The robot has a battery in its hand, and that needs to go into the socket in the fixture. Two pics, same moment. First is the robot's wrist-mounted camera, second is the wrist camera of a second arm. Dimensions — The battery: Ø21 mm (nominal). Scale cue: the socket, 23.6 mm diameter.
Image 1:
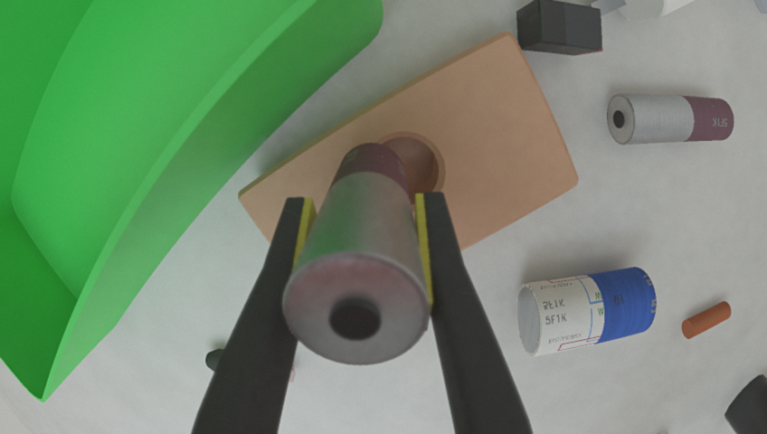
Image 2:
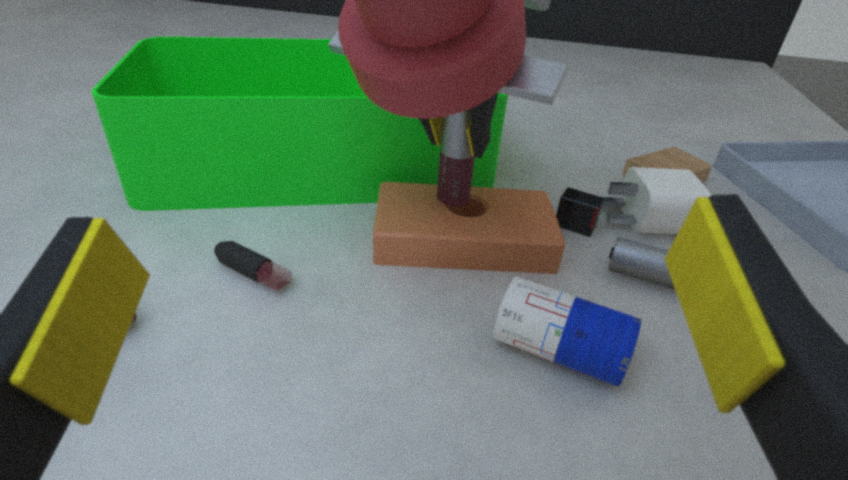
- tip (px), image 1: [371, 174]
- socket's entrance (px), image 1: [403, 173]
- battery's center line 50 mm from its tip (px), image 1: [362, 249]
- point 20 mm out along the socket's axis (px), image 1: [405, 189]
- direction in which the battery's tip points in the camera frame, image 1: [0.00, -0.40, 0.92]
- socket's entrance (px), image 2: [467, 205]
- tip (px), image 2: [453, 196]
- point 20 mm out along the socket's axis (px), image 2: [470, 176]
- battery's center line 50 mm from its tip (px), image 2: [460, 124]
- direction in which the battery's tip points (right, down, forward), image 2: [-0.05, 0.77, 0.64]
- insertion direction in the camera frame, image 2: [-0.06, 0.81, 0.59]
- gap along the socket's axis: 2.3 mm
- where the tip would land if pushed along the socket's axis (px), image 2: [452, 199]
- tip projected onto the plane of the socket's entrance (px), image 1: [372, 172]
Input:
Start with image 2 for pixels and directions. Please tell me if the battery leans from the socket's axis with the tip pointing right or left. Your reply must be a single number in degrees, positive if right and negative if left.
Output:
0.3
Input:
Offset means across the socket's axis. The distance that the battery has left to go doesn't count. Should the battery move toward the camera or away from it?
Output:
toward
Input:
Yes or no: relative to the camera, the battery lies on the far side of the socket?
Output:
Yes
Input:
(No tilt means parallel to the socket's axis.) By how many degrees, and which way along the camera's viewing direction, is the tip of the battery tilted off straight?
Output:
4.0° away from the camera
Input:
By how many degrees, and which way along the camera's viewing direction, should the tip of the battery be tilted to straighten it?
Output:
4.0° toward the camera
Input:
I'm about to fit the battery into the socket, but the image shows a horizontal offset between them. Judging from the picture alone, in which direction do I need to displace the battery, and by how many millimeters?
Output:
Right, 9.4 mm.
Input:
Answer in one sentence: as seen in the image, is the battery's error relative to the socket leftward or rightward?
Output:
Its error is leftward.
